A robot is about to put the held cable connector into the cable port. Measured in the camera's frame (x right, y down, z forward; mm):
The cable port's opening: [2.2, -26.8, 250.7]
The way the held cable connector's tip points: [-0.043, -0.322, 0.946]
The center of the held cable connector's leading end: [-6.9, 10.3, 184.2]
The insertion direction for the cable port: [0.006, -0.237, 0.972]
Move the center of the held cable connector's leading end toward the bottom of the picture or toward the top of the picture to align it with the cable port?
up
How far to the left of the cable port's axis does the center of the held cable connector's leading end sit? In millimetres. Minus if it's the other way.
8.5
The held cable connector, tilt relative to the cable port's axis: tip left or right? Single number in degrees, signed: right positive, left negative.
-2.9
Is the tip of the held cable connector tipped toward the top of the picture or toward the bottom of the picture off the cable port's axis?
up
